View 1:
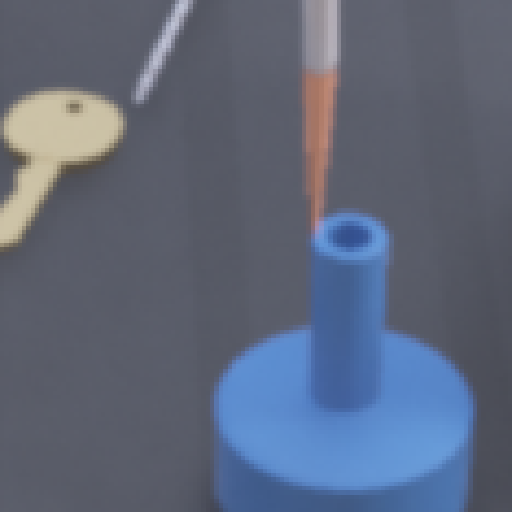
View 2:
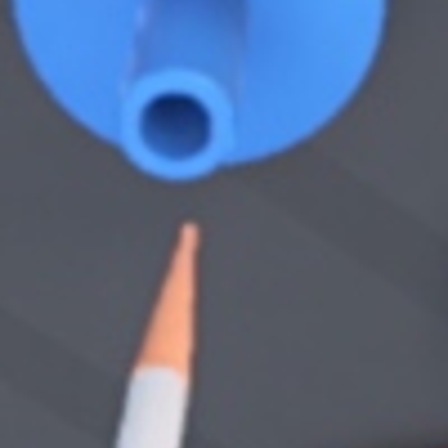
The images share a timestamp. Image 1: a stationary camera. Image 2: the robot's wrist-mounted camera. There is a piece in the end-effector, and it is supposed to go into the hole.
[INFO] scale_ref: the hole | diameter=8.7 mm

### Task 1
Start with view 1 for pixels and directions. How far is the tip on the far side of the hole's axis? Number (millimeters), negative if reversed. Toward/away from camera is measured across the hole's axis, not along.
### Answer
-7.8
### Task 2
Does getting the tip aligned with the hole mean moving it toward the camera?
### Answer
no
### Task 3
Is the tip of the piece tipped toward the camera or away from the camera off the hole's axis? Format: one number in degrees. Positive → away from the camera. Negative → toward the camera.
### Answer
-1
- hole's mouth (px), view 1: (349, 236)
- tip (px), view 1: (314, 234)
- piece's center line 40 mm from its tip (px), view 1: (320, 44)
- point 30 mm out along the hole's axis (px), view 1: (353, 99)
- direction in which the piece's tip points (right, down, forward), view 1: [-0.03, 0.75, 0.66]
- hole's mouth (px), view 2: (175, 126)
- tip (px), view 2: (189, 228)
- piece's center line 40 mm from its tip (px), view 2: (154, 412)
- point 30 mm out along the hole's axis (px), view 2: (153, 250)
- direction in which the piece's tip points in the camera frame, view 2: [0.03, -0.48, 0.87]
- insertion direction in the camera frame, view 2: [0.01, -0.50, 0.87]
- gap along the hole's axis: 6.1 mm
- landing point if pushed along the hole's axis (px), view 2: (193, 204)
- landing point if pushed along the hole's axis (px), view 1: (313, 261)
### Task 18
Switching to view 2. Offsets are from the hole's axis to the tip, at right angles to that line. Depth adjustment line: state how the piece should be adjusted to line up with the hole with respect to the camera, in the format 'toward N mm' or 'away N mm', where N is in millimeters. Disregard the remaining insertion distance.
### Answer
toward 9.3 mm
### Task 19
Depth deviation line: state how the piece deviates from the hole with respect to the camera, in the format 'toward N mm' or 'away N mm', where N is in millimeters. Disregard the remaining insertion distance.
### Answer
away 9.3 mm
